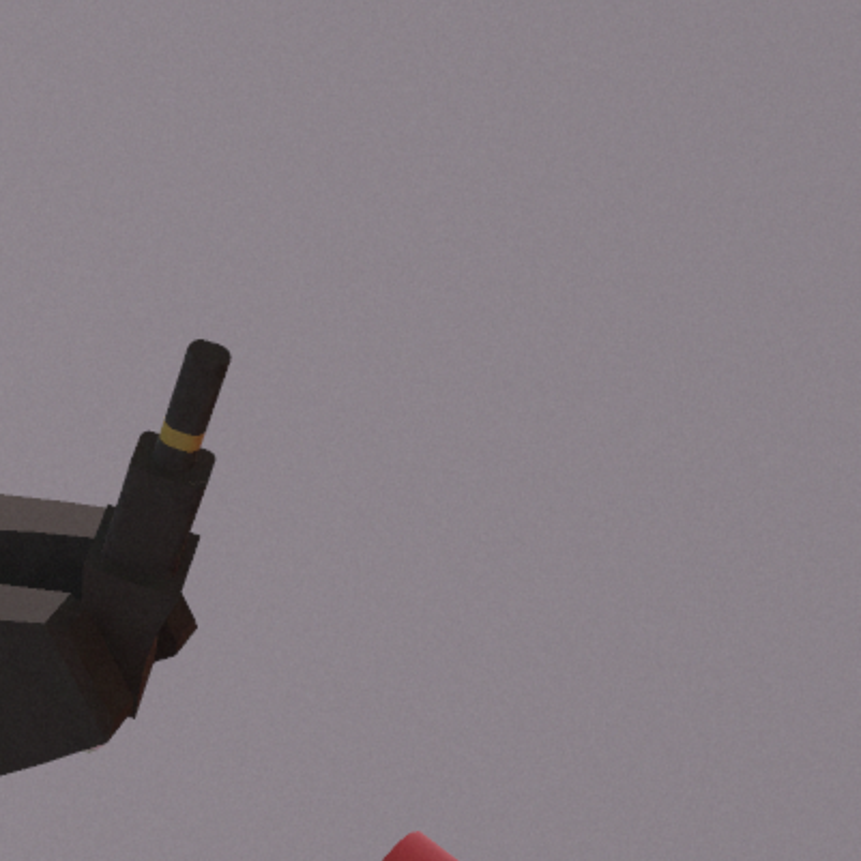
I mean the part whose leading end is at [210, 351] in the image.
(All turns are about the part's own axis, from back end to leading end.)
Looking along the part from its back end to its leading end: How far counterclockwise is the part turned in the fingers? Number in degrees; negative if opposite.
-15
